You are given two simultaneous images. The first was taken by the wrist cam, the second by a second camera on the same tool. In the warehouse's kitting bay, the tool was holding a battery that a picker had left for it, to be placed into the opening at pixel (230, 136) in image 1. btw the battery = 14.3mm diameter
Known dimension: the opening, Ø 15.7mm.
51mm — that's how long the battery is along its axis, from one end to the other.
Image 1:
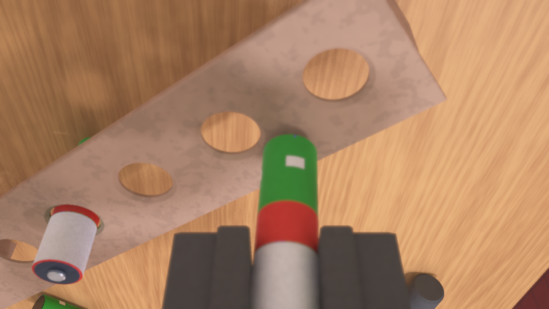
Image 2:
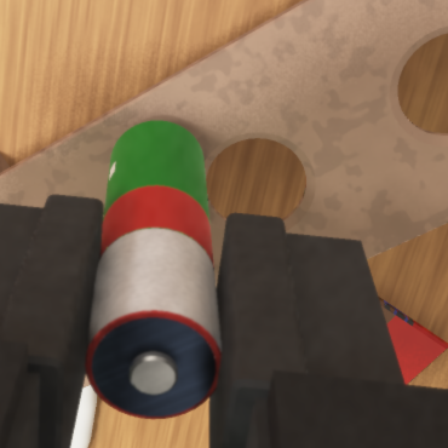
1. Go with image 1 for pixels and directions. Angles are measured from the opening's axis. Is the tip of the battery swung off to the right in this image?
Yes.
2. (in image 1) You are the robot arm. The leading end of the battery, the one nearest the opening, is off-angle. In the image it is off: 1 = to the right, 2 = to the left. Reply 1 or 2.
1
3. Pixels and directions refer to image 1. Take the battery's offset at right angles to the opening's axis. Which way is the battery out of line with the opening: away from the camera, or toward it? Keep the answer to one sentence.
It is out of line away from the camera.
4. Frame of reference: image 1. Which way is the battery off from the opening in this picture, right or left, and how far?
Right, 15.8 mm
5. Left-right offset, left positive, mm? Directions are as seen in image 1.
-15.8 mm
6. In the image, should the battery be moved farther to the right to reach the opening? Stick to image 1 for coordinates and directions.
No
